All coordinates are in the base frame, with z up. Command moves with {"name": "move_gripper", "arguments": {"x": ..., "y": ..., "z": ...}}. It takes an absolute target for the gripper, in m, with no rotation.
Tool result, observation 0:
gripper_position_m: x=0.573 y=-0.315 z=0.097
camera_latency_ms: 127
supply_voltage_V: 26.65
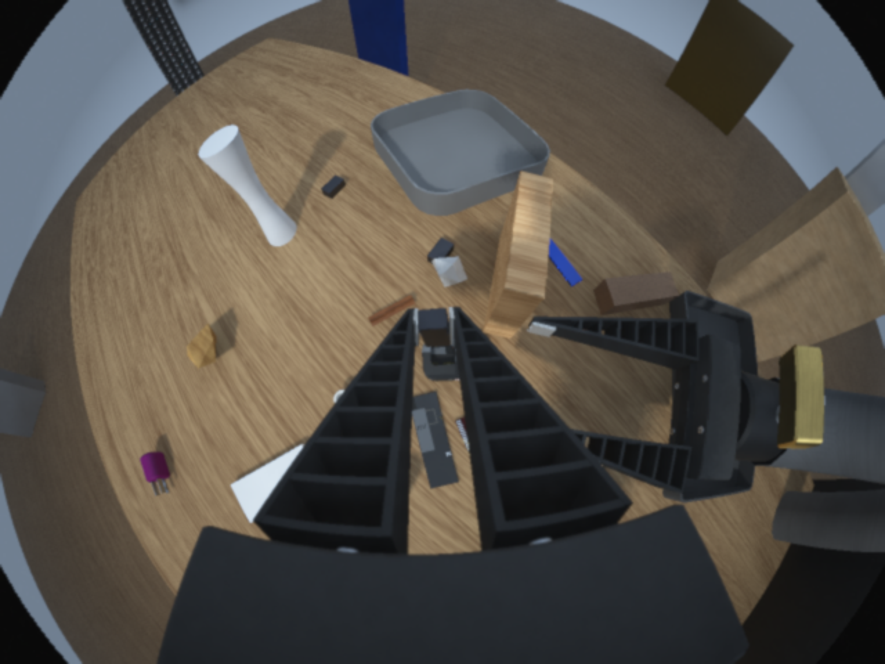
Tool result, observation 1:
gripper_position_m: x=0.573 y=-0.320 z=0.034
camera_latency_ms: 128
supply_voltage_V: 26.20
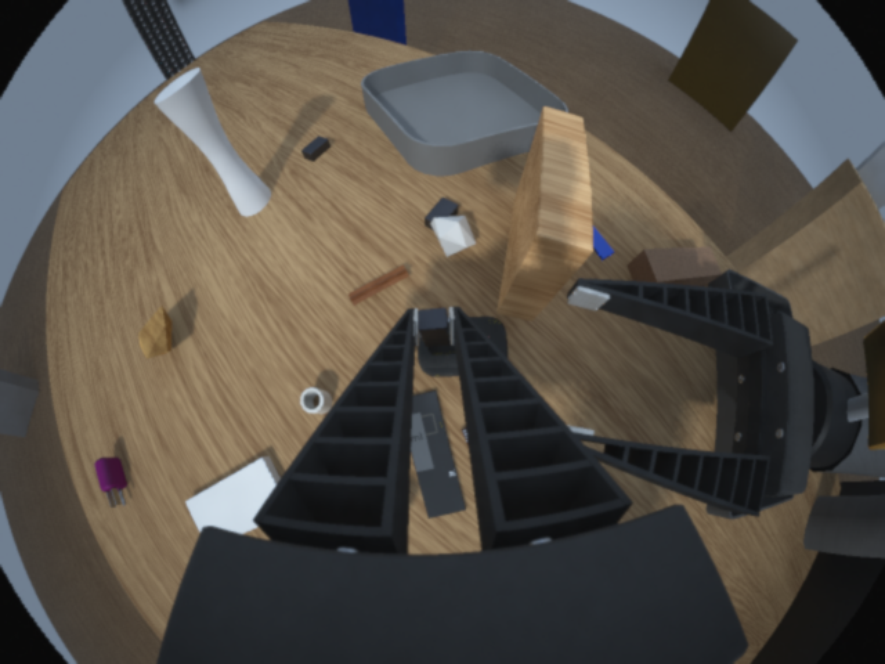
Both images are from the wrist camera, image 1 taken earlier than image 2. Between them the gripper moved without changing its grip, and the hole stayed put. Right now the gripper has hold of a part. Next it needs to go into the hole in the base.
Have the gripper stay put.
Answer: {"name": "move_gripper", "arguments": {"x": 0.573, "y": -0.320, "z": 0.034}}
